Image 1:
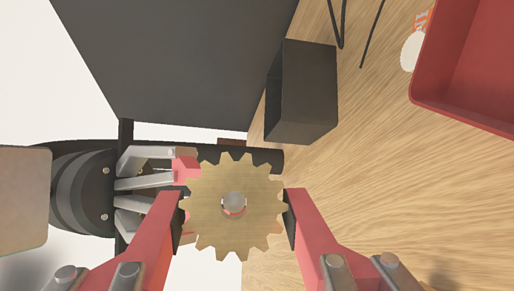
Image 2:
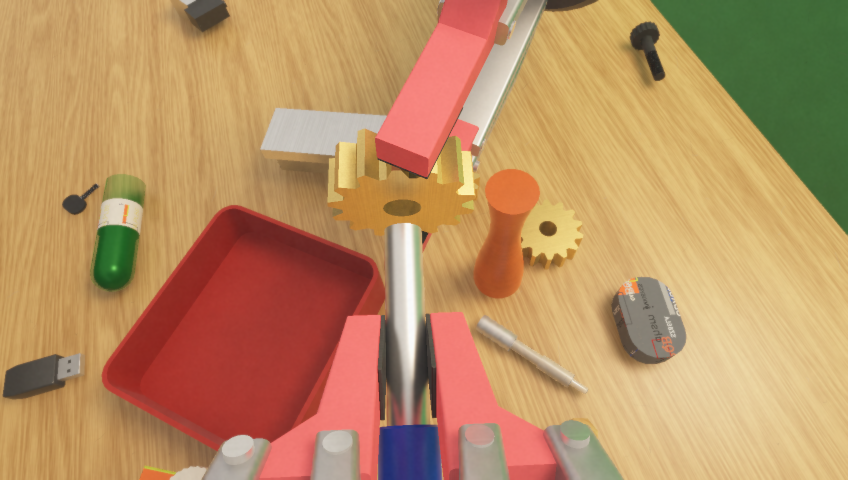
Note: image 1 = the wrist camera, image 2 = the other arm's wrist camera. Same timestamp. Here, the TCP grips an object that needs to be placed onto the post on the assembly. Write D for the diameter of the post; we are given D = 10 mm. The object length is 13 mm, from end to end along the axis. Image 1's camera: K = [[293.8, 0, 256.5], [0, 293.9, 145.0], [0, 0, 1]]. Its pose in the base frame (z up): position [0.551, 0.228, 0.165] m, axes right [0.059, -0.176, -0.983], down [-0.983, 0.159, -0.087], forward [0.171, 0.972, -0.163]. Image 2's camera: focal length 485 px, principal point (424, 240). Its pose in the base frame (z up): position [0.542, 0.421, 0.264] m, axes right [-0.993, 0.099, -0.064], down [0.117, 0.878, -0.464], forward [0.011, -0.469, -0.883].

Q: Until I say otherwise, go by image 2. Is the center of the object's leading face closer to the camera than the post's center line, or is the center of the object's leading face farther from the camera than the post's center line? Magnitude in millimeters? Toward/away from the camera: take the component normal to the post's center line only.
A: 0 mm
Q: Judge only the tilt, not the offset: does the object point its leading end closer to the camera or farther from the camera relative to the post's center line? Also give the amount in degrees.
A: 0°
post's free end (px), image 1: (234, 201)
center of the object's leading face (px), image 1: (234, 202)
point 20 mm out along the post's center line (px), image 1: (234, 205)
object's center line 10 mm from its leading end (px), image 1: (234, 204)
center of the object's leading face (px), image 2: (402, 208)
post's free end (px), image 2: (402, 230)
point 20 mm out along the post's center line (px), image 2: (401, 166)
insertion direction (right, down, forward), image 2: [0.04, 0.92, -0.38]
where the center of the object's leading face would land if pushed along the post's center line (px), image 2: (402, 230)
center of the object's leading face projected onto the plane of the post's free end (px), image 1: (234, 201)
